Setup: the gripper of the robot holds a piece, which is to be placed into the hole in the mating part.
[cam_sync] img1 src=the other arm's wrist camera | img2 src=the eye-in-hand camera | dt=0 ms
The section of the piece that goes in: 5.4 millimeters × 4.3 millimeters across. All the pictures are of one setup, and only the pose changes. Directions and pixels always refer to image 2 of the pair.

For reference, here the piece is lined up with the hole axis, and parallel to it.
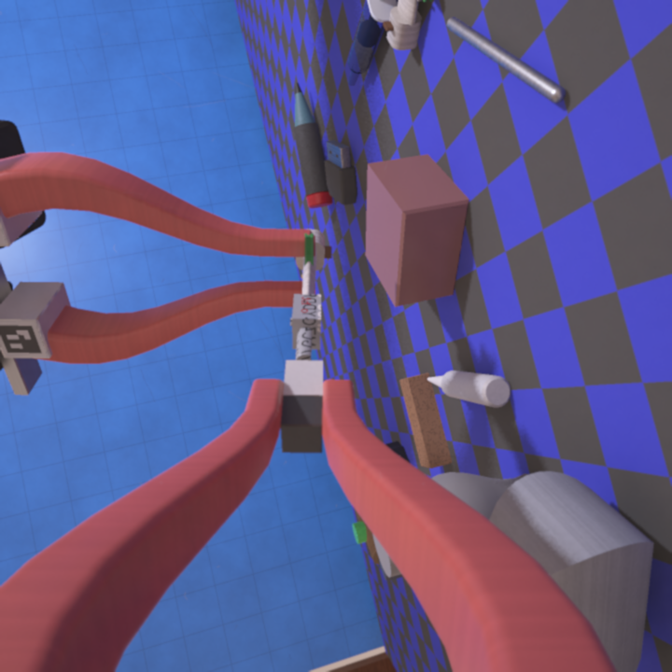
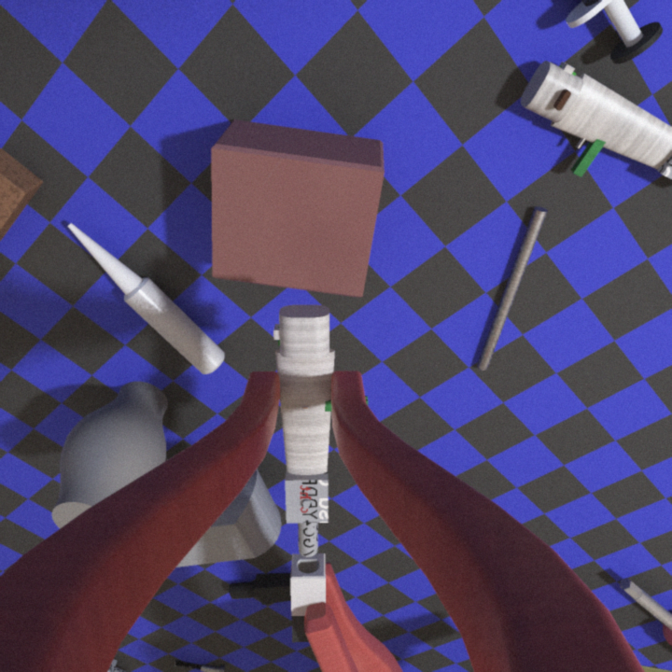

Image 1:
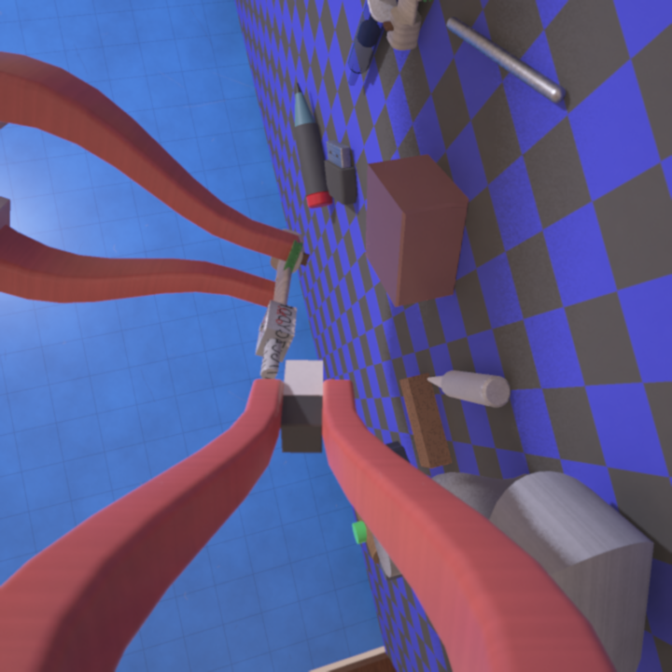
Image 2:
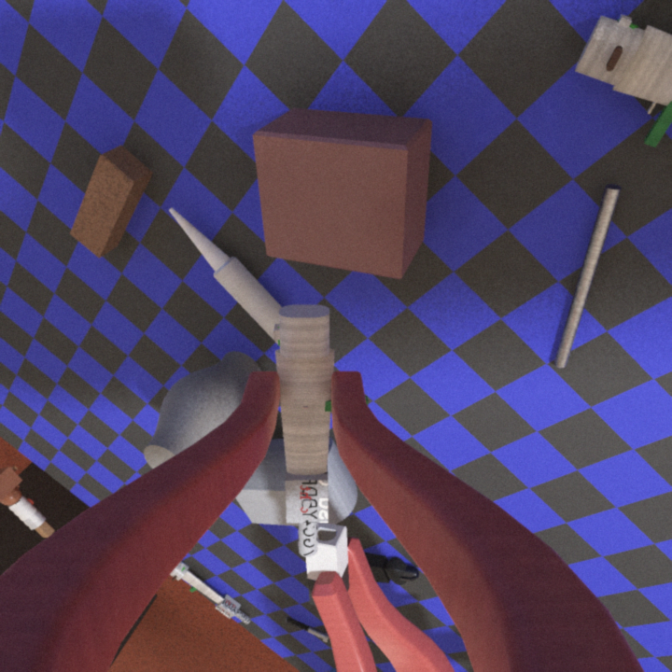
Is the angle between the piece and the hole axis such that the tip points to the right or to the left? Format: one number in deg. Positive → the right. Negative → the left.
-3
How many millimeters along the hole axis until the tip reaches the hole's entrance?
1.1 mm

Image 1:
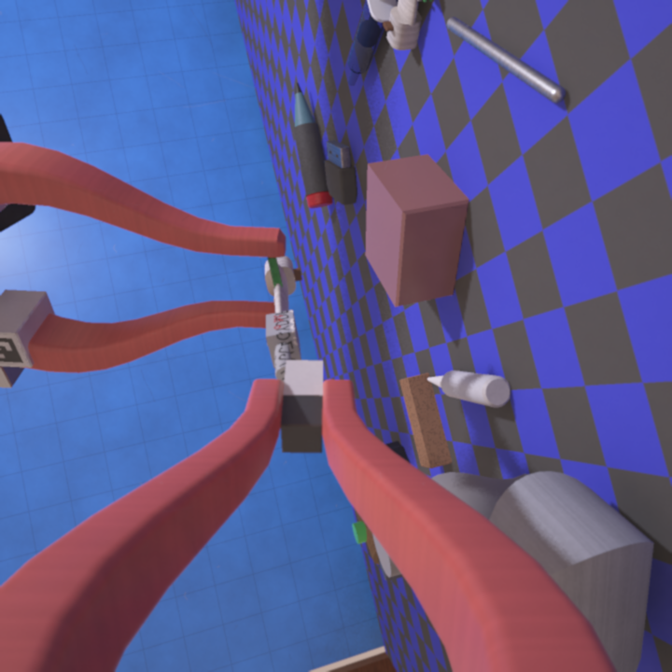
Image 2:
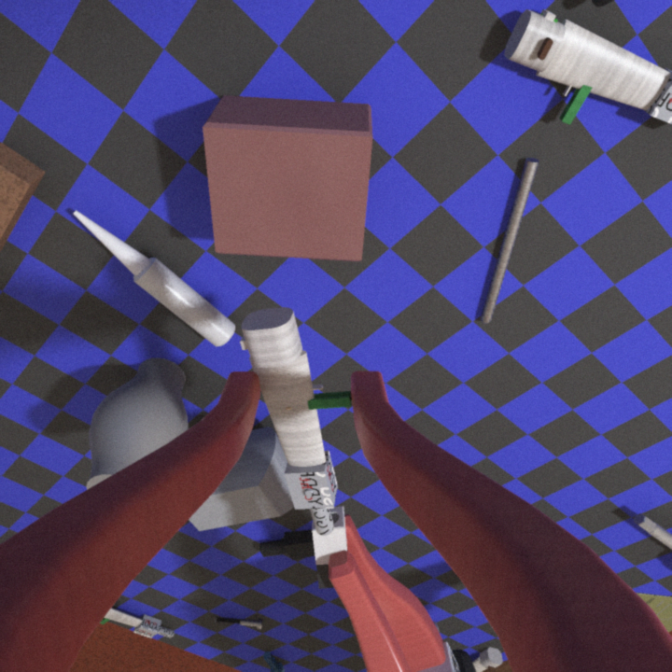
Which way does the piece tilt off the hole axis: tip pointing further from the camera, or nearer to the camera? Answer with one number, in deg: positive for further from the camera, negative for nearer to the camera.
+5
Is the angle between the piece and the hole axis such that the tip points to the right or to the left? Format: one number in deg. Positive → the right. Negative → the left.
+7
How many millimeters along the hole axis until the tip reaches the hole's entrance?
0.5 mm

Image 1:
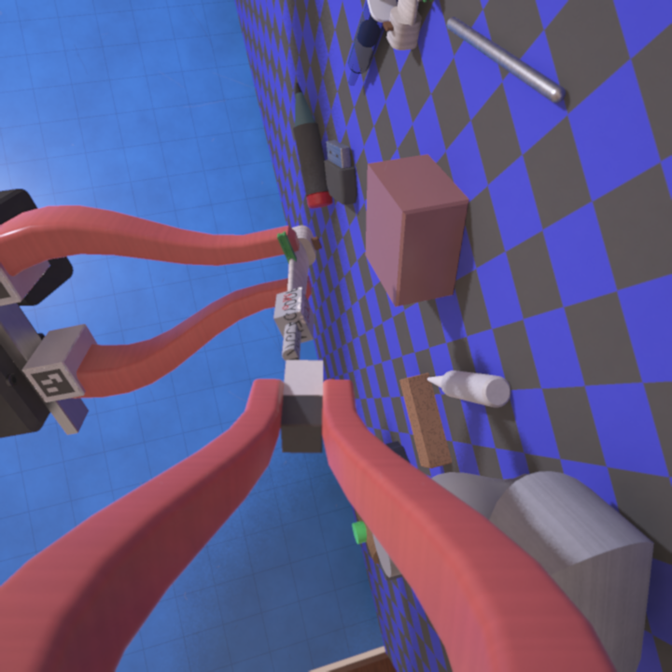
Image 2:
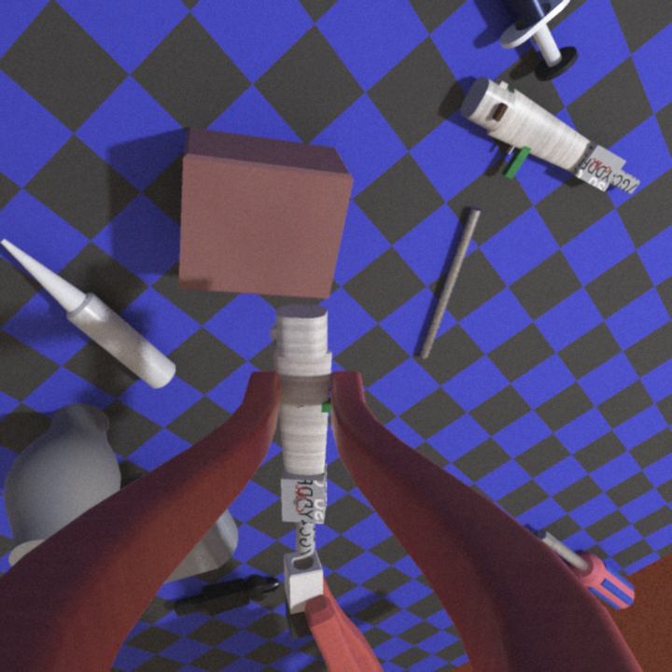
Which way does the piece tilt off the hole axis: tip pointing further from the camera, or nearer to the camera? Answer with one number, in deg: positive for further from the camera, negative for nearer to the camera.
0
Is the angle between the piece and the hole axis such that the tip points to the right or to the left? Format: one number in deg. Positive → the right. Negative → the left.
0
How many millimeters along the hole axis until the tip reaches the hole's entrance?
7.5 mm
